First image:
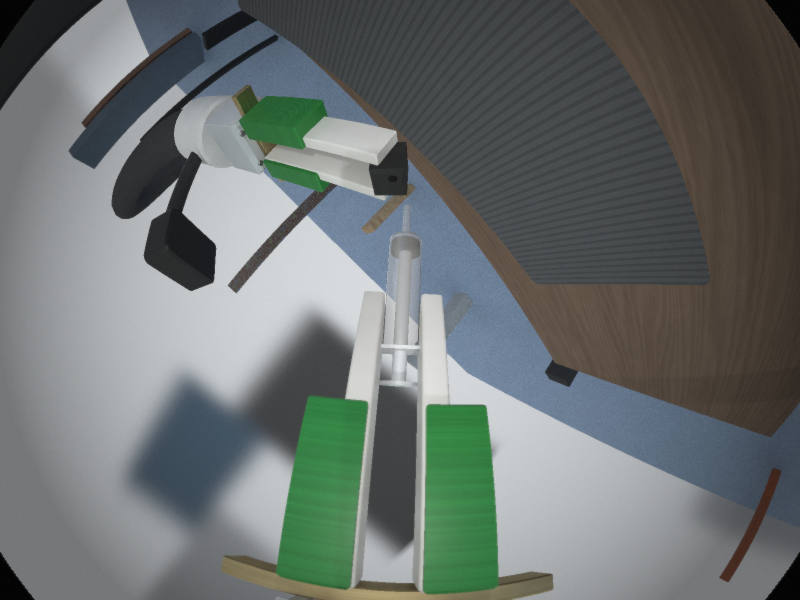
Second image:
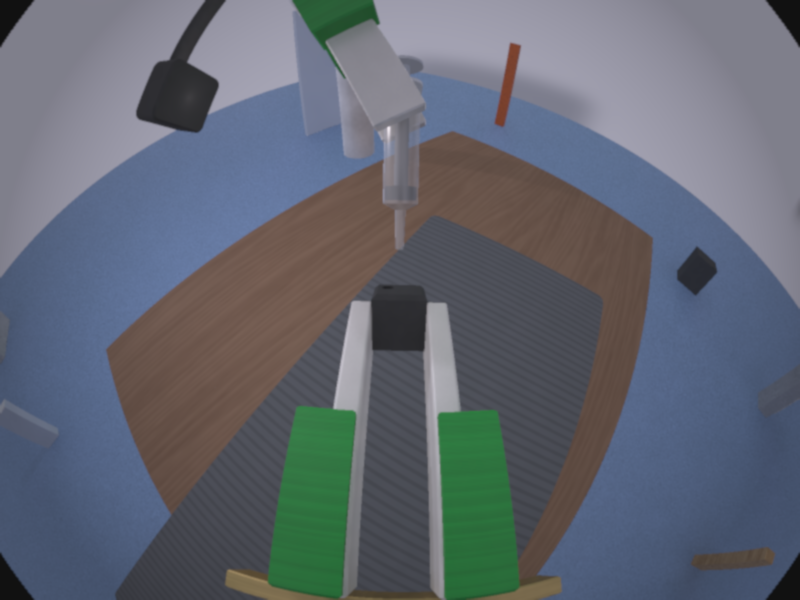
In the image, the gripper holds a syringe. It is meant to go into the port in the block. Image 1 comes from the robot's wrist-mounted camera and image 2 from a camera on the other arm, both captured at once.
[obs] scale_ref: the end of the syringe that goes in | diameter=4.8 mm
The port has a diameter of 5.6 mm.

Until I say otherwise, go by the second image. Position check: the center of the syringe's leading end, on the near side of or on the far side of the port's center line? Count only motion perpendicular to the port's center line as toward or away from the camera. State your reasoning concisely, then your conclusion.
The second image: tip at (399, 248), port at (387, 287)
The first image: tip at (407, 206), port at (392, 178)
Let g be the gap along the axis, d the offset away from the second image's camera, and s the offset to the right in the second image
s ≈ 5.1 mm
In the second image it looks 18.2 mm out along the axis: 0.97 g + 0.26 d - 0.01 s = 18.2
In the first image it looks 9.5 mm across the axis (right is positive): 0.98 d + 0.18 s = 9.5
Solving: g = 16.5 mm, d = 8.8 mm
Answer: Far side
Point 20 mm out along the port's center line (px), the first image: (390, 206)
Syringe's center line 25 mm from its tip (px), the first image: (405, 246)
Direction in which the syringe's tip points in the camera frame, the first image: [0.05, -0.94, 0.33]
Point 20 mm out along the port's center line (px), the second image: (388, 243)
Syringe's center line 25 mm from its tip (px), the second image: (400, 195)
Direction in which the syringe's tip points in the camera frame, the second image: [-0.02, 0.95, 0.30]
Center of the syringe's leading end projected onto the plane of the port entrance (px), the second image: (398, 282)
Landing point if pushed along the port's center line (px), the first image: (408, 184)
